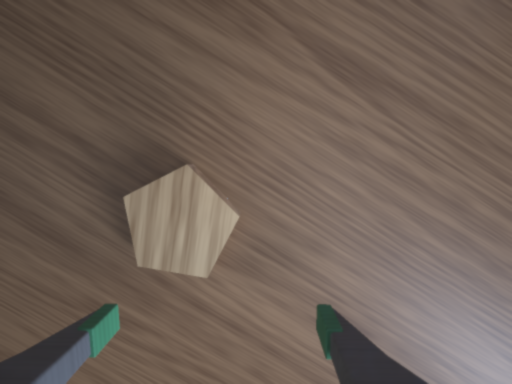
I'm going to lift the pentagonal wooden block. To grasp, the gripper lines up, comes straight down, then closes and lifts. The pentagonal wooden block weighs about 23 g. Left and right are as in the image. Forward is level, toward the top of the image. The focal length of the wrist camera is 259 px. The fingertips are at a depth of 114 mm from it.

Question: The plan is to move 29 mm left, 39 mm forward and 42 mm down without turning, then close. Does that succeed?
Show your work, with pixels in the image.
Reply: Open fingertips: [106, 210] and [253, 210]
Their height above the table: 8 mm
Way in: clear.
The fingers overlap it by 5 mm from their tips.
Width at the pads: 65 mm
Once gripped, the pads press on it about 5° from head-on.
Weight: about 23 g
Center of mass: [182, 222], 8 mm horizontally from the middle of where it's gripped
The pads can hold that.
Answer: Yes.

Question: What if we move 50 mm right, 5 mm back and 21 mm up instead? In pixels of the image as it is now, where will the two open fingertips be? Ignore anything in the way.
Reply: [223, 365] and [468, 367]

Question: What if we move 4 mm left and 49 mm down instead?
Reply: [155, 269] and [292, 270]

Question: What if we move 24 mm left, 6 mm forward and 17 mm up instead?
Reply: [31, 327] and [262, 329]

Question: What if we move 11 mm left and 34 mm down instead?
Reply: [133, 280] and [284, 281]

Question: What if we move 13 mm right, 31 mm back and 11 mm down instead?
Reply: [160, 360] and [335, 361]

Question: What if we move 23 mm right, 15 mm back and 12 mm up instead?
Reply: [161, 368] and [378, 370]

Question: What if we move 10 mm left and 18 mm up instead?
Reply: [65, 344] and [298, 346]
